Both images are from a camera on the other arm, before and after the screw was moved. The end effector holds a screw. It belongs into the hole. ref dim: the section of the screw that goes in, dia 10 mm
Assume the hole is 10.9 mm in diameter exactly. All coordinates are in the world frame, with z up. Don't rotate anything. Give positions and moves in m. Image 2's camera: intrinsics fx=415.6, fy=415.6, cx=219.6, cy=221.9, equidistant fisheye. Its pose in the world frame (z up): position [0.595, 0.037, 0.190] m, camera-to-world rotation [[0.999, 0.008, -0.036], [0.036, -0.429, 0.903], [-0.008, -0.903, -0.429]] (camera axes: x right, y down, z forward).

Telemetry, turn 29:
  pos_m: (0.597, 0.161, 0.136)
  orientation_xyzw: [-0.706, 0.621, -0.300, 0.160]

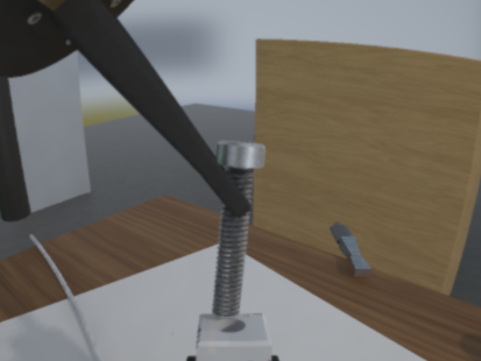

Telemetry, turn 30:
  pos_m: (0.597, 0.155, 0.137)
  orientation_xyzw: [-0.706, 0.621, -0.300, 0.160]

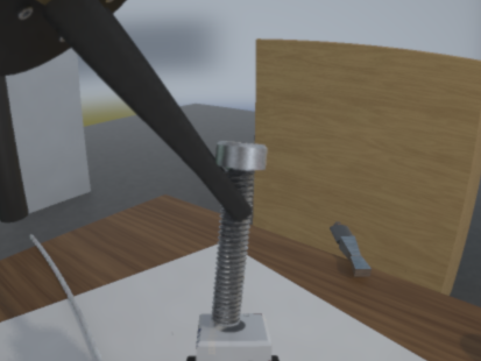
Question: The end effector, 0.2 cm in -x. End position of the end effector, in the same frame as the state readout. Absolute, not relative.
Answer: (0.595, 0.155, 0.137)

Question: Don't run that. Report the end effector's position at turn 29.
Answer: (0.597, 0.161, 0.136)
